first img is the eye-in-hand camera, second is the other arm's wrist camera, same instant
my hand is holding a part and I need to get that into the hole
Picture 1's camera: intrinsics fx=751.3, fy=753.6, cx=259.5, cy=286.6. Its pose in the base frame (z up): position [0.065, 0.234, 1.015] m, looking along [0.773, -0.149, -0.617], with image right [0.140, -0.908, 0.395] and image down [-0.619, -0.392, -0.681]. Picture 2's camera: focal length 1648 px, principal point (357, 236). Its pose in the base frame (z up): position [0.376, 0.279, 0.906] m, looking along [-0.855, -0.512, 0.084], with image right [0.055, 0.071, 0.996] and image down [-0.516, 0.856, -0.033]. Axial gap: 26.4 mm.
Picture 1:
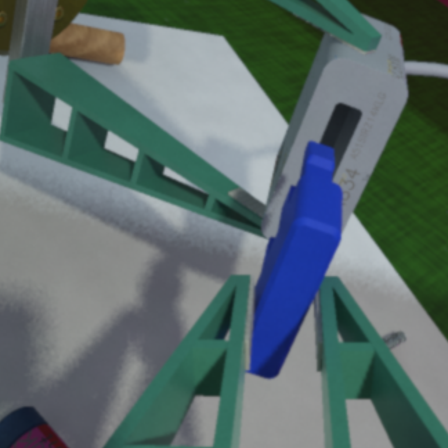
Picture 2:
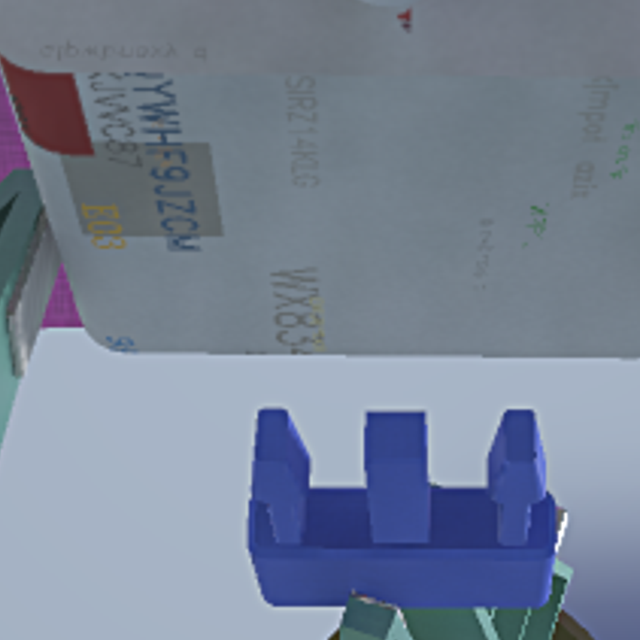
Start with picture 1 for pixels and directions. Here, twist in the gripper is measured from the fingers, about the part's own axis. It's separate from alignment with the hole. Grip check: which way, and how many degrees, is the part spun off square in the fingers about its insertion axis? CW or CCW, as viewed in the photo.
CW 19.0°
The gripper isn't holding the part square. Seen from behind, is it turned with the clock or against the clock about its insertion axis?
It's turned with the clock.
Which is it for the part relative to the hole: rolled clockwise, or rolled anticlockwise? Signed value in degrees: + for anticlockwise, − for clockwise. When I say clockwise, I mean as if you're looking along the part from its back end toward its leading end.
0.5
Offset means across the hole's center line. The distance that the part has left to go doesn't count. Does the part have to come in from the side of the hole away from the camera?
No
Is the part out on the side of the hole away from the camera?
No
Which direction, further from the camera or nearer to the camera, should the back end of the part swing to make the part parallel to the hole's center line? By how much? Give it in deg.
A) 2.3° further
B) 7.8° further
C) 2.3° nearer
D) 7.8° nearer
A
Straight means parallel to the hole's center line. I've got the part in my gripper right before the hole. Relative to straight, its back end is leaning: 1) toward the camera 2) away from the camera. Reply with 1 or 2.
1
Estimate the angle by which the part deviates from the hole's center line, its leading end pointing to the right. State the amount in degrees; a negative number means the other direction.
-0.5
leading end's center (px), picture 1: (298, 200)
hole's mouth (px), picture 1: (325, 163)
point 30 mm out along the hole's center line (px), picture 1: (319, 220)
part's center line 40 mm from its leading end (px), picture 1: (286, 294)
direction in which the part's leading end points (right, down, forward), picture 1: [0.10, -0.54, 0.83]
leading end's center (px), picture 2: (395, 435)
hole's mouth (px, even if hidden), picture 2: (385, 263)
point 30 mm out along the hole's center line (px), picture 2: (383, 398)
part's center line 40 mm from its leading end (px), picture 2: (404, 564)
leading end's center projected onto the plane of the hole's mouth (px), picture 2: (398, 318)
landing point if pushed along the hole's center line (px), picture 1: (306, 151)
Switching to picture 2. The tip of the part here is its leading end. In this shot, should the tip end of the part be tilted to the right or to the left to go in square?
It should be tilted to the right.
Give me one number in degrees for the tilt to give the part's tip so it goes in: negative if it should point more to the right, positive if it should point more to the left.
-2.3°
